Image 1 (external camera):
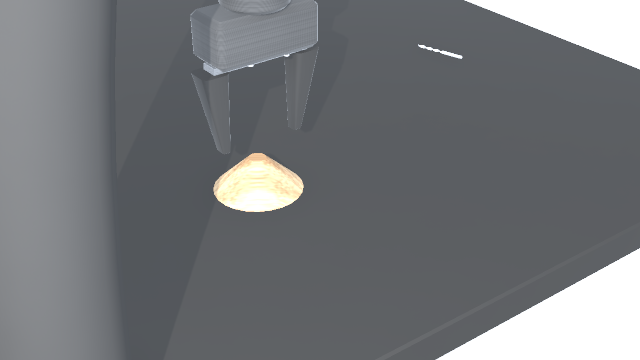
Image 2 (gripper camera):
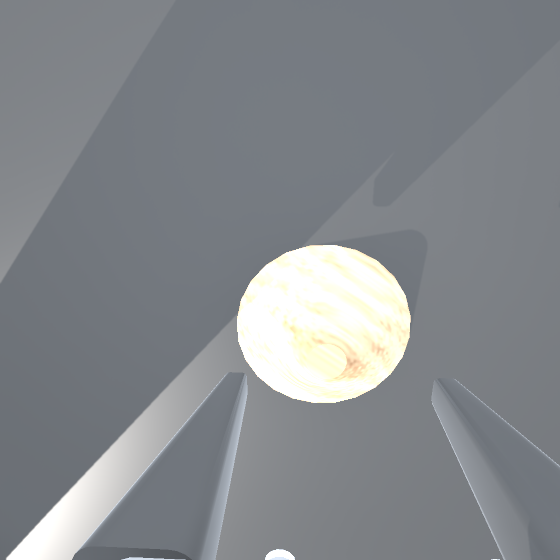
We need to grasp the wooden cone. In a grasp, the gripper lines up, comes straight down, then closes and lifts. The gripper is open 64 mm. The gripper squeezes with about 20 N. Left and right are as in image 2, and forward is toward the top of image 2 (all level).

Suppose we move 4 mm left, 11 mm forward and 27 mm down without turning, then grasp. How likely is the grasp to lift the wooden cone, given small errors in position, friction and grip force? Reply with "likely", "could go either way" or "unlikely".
unlikely

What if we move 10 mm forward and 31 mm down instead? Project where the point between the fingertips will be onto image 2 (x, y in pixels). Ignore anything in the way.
(333, 325)

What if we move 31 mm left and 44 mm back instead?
(253, 486)
